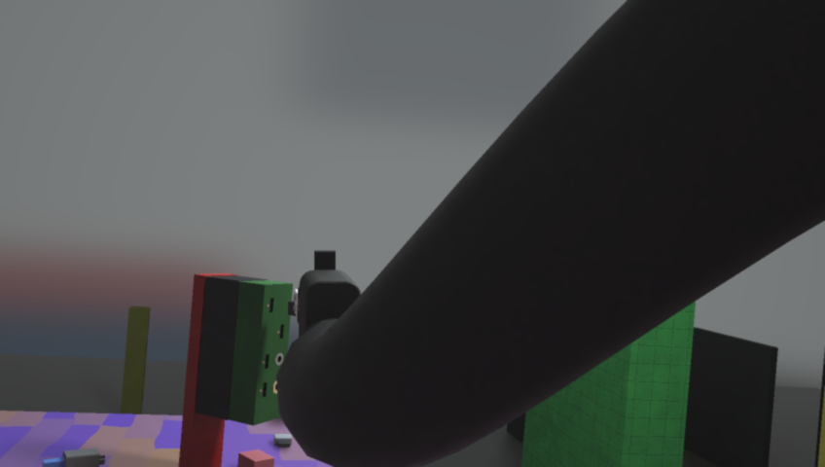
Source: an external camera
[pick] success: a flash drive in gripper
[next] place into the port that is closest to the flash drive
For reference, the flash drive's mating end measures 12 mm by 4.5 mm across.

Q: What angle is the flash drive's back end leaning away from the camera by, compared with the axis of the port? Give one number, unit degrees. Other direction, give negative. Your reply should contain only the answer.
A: -0.6
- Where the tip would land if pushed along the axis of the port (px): (271, 304)
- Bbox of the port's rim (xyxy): [269, 297, 273, 312]
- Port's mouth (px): (271, 305)
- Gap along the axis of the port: 19.4 mm
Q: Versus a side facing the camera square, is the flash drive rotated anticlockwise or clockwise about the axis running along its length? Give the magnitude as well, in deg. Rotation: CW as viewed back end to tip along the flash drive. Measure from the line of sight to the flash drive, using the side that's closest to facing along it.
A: Can't tell exactly from this view: probably between 11.0° anticlockwise and 40.0° anticlockwise. I'd look again from closer, or from another side.
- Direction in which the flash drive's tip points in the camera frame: [-0.89, -0.09, 0.45]
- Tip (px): (289, 307)
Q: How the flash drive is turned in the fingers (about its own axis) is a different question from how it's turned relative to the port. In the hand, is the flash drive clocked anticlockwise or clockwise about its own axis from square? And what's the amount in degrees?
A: Hard to tell from this view: probably between 21.0° clockwise and 8.0° anticlockwise. I'd look again from closer, or from another side.
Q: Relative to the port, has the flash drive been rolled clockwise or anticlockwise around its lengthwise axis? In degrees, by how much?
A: Can't tell exactly from this view: probably between 1.0° anticlockwise and 30.0° anticlockwise. A closer look or another angle would help.
